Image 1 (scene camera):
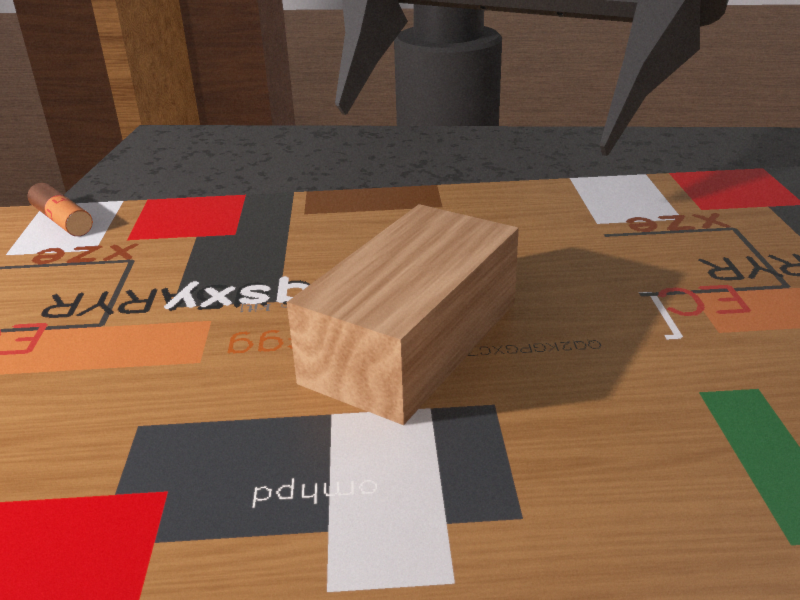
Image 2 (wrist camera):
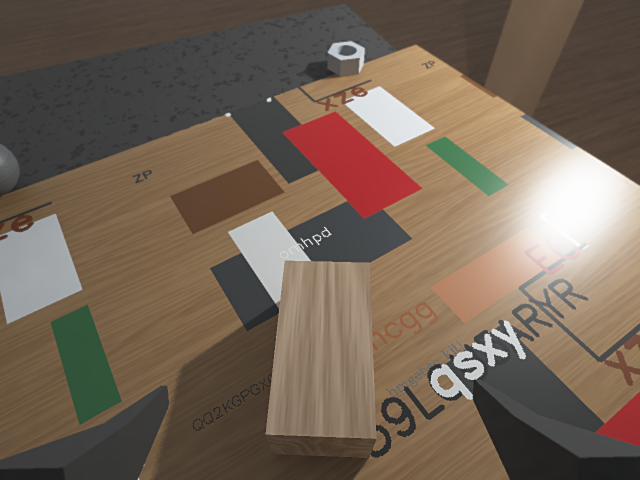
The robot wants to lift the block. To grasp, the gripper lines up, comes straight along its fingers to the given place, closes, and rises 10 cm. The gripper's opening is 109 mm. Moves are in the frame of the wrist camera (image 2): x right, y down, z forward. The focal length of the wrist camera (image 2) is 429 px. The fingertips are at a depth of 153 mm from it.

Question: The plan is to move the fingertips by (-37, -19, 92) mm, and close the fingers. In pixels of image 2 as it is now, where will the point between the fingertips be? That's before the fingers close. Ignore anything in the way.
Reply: (255, 301)

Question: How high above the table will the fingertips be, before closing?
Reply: 16 mm

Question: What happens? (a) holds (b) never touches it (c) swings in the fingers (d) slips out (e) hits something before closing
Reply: e

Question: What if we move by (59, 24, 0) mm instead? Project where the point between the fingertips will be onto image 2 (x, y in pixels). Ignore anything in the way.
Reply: (487, 458)

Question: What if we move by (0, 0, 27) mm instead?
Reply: (320, 369)

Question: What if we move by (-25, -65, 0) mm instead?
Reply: (250, 210)

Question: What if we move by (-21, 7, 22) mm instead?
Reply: (268, 390)
